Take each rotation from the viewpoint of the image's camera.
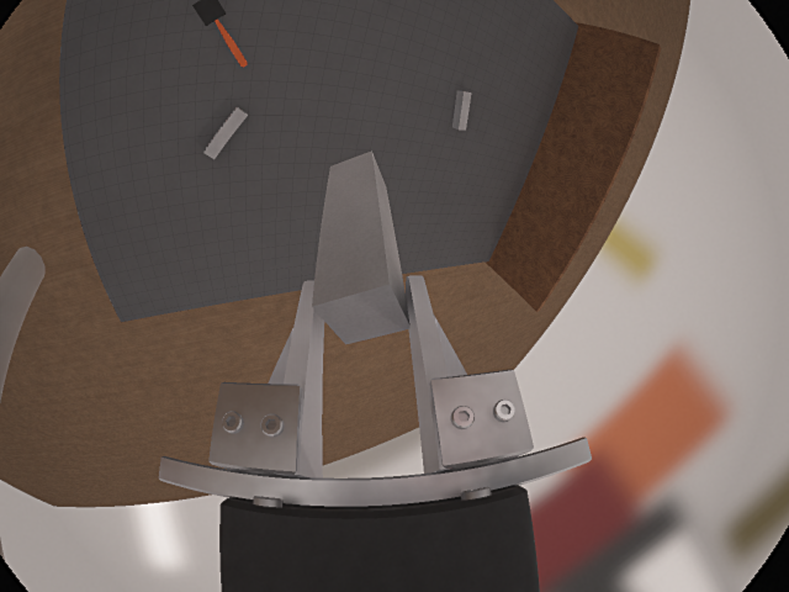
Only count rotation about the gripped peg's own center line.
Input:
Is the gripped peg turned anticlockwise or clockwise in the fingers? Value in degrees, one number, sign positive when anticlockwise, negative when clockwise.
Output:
18.7
